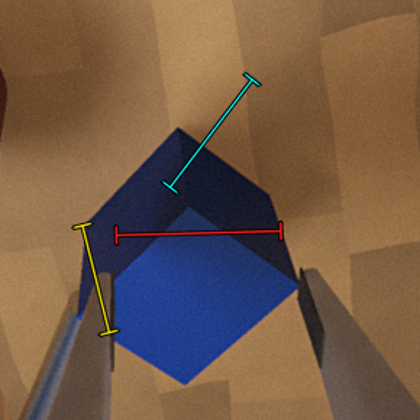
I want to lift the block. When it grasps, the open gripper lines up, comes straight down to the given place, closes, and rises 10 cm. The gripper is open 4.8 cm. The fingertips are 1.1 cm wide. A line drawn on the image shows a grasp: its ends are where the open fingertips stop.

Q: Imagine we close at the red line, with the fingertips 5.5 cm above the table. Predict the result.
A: The fingers miss it, and close on air.
